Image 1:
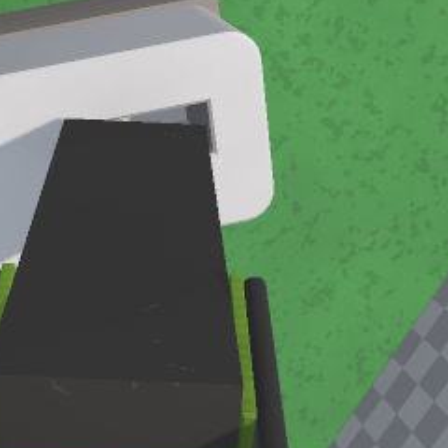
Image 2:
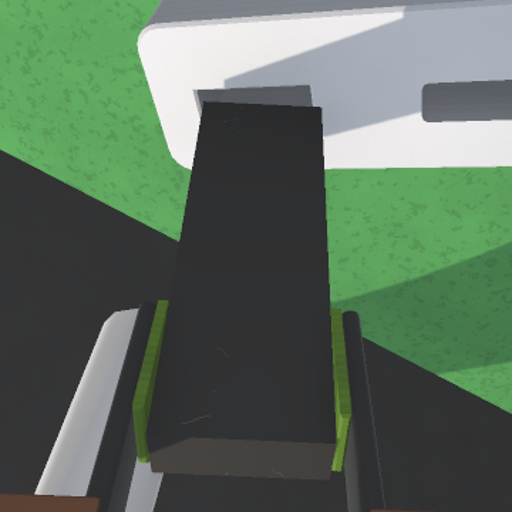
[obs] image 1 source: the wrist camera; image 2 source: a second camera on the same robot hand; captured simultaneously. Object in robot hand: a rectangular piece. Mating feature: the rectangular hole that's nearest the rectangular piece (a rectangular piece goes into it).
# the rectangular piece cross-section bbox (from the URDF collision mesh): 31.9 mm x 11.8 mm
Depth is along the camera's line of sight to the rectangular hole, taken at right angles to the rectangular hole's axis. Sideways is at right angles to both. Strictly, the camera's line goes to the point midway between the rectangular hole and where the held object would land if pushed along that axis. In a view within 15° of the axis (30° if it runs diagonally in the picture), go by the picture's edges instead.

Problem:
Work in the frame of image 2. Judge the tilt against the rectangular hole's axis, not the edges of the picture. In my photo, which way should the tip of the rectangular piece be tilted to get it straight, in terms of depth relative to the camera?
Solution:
Toward the camera
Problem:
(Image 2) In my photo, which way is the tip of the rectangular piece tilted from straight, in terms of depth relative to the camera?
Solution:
Away from the camera
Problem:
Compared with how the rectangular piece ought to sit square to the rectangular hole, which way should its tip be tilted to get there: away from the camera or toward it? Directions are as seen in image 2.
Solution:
Toward it
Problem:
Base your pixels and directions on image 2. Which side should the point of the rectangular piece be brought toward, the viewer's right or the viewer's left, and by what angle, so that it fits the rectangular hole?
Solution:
The viewer's right, 9°
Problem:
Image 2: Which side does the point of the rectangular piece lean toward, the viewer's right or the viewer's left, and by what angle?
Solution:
The viewer's left, 9°
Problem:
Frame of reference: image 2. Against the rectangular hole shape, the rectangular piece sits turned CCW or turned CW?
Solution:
CW
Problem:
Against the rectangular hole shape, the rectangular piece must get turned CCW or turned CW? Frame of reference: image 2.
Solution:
CCW
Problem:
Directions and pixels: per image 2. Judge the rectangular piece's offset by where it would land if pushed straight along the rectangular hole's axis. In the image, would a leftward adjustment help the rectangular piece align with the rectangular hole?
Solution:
Yes
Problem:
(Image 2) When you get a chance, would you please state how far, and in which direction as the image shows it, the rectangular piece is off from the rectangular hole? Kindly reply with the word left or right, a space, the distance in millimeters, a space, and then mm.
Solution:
right 3.1 mm
